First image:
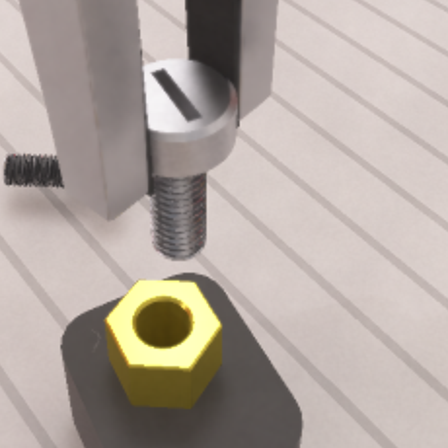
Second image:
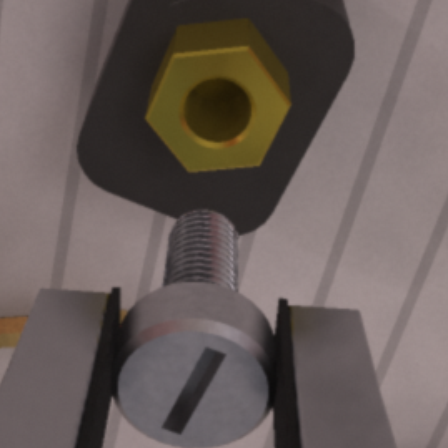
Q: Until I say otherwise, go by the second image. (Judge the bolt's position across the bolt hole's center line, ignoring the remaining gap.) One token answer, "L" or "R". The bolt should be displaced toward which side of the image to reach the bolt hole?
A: R
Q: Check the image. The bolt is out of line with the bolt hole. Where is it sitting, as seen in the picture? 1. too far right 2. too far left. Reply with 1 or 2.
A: 2
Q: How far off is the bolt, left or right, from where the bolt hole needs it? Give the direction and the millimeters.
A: 0.7 mm left
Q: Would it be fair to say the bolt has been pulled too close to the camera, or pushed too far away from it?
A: pushed
